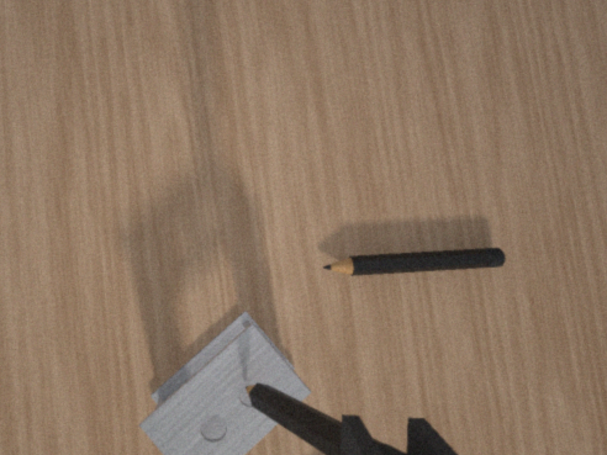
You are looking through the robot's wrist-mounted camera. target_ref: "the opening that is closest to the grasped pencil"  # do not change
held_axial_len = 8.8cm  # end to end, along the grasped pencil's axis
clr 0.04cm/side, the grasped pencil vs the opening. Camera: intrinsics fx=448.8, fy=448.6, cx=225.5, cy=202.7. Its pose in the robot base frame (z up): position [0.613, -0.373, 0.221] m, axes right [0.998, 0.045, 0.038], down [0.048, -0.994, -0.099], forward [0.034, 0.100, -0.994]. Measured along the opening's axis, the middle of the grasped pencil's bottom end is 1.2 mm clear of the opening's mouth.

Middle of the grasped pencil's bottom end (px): (246, 387)
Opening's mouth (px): (251, 393)
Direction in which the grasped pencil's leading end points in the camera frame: [-0.34, 0.16, 0.93]
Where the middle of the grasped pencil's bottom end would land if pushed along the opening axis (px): (246, 386)
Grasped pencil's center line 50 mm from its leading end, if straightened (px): (261, 442)
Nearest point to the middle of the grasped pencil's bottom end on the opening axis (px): (251, 394)
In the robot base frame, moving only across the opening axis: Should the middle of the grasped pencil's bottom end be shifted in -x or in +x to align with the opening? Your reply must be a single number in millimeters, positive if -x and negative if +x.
-2
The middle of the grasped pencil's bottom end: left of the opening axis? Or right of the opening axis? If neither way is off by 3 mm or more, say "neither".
neither
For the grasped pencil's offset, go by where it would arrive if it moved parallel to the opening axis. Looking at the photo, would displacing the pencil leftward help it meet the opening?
No
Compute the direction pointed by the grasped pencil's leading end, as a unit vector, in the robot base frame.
[-0.30, -0.08, -0.95]
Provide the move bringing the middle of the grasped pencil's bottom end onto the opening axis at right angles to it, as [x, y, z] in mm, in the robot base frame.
[2.2, -2.6, 0.0]
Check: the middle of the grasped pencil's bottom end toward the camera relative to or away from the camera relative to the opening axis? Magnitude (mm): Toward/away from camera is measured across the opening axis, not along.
Toward, 3 mm
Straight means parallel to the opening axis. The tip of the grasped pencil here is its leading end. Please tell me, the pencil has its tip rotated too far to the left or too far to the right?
Too far to the left.
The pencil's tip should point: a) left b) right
b
